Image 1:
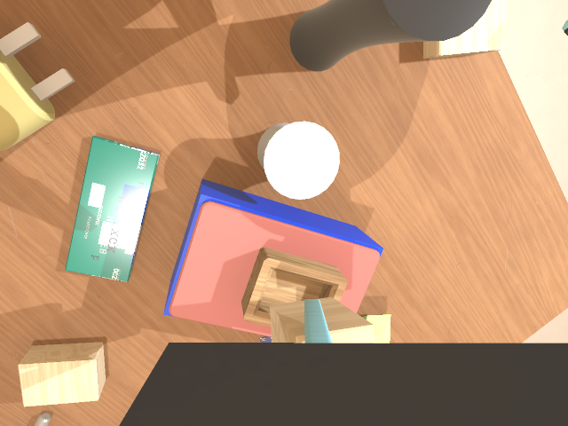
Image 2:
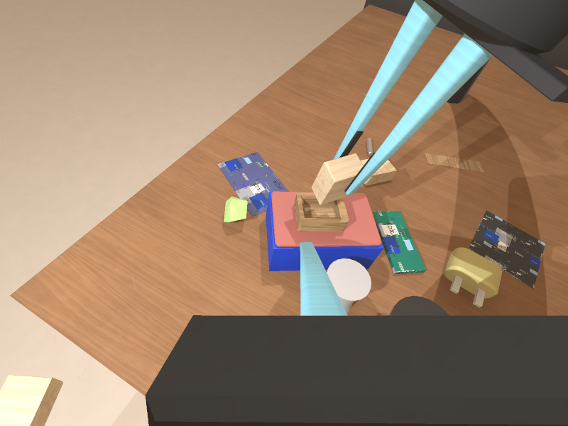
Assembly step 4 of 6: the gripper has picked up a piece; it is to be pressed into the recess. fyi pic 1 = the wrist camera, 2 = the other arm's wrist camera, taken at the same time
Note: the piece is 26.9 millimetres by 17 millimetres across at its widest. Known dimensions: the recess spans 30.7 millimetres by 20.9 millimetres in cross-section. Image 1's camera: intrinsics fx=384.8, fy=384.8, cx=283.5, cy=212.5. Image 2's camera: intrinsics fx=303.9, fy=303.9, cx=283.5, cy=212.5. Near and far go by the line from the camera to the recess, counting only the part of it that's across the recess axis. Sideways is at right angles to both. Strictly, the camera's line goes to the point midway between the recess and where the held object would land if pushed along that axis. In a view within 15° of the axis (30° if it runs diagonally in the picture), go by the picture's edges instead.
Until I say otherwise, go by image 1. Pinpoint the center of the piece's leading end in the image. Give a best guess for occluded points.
x=301, y=320

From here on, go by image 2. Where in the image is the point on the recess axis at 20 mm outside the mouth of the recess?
x=327, y=191

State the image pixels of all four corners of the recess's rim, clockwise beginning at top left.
x=303, y=197, x=336, y=197, x=341, y=216, x=306, y=216

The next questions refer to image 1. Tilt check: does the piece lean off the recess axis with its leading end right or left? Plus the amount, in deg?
left, 8.6 degrees

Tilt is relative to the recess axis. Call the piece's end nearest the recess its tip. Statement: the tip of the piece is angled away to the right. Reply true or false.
false

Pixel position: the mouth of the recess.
x=296, y=299

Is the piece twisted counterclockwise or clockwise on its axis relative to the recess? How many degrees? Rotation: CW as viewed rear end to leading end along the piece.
counterclockwise, 20.0 degrees

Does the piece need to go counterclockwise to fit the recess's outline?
No

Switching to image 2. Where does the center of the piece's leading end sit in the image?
x=329, y=192

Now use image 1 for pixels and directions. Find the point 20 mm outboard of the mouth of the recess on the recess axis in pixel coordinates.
x=306, y=322

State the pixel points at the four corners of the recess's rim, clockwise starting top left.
x=273, y=271, x=333, y=287, x=318, y=325, x=258, y=312

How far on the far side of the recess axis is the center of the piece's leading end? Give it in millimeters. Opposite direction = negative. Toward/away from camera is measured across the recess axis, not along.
-1.3

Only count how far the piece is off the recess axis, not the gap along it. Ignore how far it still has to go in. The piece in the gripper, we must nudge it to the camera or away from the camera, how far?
Away from the camera, 1.3 mm.

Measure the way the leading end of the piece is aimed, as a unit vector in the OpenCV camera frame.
[-0.25, -0.03, 0.97]

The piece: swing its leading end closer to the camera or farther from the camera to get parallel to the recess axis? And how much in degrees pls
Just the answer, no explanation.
closer, 10.8 degrees

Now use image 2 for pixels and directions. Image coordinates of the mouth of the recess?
x=322, y=206

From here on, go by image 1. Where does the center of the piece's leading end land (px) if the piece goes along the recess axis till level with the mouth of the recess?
x=292, y=299

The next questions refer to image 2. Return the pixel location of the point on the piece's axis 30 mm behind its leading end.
x=341, y=173

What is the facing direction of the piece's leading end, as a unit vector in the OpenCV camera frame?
[-0.16, 0.40, 0.90]

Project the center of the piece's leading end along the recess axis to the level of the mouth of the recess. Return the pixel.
x=324, y=206

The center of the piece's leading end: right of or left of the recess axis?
right

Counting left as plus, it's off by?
-1.9 mm
